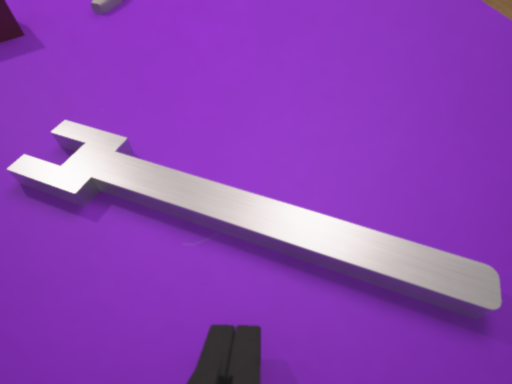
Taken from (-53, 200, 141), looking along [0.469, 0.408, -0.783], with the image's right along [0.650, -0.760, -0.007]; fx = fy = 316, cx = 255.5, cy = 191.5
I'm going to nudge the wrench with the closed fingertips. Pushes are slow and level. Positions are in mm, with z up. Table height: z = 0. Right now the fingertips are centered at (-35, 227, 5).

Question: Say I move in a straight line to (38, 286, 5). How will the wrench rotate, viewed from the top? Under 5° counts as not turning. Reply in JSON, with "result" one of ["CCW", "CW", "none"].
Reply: {"result": "CCW"}

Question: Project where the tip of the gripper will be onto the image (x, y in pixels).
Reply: (247, 170)
